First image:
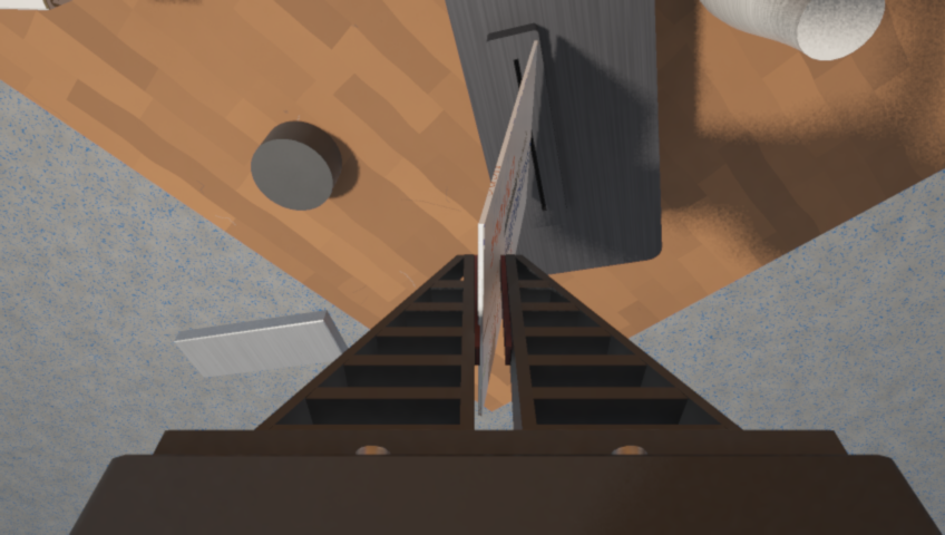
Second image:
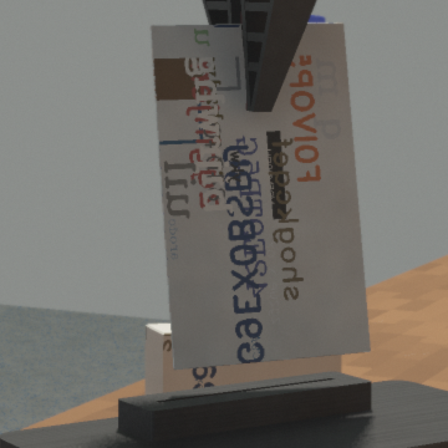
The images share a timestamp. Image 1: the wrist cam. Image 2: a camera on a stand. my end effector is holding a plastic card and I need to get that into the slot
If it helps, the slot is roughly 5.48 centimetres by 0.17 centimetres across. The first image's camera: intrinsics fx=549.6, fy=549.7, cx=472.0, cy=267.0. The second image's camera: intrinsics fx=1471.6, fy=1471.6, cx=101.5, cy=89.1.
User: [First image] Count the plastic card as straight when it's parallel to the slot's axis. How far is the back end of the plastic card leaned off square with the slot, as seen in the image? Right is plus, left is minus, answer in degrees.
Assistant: -8°
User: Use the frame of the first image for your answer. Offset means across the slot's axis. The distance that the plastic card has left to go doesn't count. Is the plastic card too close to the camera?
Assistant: Yes.
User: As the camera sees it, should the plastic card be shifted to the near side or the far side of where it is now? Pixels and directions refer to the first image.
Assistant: the far side
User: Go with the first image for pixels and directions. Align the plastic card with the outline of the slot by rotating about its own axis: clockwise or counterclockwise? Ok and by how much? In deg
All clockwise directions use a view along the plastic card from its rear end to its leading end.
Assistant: 14° counterclockwise
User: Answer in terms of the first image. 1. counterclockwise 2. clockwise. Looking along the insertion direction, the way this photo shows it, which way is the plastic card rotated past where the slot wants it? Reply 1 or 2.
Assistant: 2
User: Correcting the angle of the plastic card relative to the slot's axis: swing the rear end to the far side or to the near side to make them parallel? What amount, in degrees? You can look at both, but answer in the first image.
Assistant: 1° to the near side
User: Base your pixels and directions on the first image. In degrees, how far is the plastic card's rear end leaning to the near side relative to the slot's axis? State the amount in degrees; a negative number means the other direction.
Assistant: -1
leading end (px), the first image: x=529, y=129
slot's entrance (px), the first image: x=531, y=142
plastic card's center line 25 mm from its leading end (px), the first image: x=519, y=172
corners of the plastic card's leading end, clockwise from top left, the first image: x=534, y=45, x=537, y=45, x=526, y=199, x=523, y=198
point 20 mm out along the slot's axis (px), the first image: x=533, y=172
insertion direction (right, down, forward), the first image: [0.05, -0.64, 0.77]
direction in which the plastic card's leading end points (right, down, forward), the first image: [0.19, -0.65, 0.74]
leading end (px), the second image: x=274, y=360
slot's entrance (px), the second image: x=248, y=389
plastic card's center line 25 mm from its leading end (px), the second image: x=266, y=261
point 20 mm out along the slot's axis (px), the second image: x=249, y=309
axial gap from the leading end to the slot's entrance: 0.67 cm
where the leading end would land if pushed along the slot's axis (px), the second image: x=274, y=387
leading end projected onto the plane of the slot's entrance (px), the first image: x=529, y=120
